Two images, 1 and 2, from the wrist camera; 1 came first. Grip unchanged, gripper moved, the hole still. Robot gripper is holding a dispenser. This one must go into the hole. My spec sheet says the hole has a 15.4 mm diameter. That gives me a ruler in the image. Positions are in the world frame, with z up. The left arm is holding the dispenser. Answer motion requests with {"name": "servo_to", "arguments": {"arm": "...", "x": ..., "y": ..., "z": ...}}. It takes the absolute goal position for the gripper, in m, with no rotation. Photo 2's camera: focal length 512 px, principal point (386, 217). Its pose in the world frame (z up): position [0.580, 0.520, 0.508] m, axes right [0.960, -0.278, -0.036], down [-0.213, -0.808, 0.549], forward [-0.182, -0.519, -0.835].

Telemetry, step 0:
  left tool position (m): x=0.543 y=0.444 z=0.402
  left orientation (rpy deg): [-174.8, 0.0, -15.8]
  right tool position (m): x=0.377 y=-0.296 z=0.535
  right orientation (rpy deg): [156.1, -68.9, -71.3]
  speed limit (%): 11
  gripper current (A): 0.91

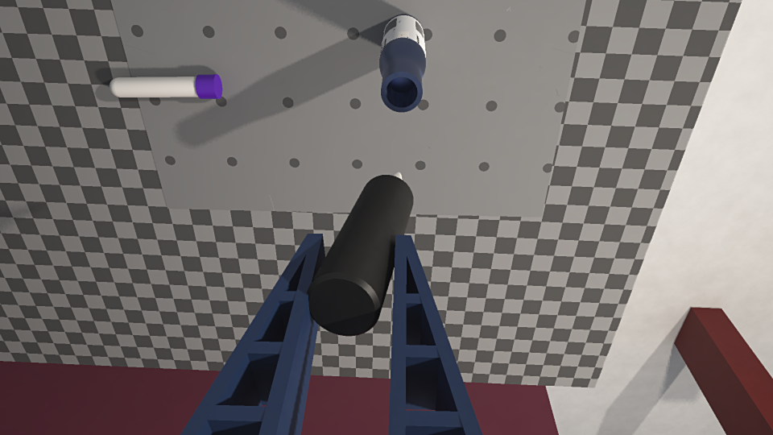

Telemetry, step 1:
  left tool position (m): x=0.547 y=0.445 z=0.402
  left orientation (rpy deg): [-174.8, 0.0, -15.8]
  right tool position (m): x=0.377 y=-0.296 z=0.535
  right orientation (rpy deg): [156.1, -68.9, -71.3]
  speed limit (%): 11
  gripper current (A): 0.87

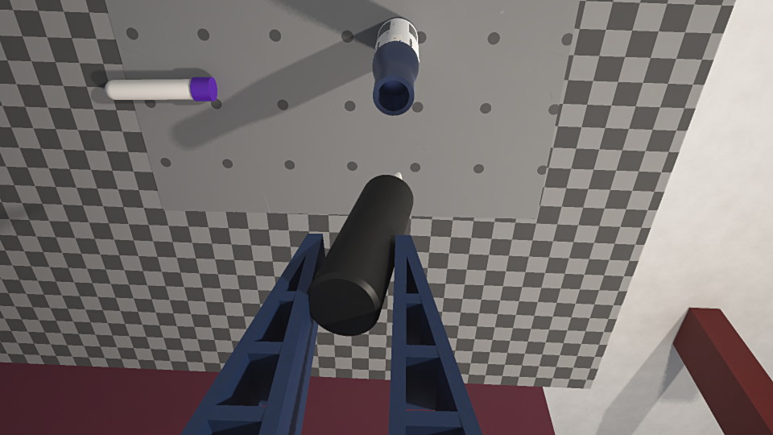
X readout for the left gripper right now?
0.547 m
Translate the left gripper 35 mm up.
{"name": "servo_to", "arguments": {"arm": "left", "x": 0.547, "y": 0.445, "z": 0.437}}
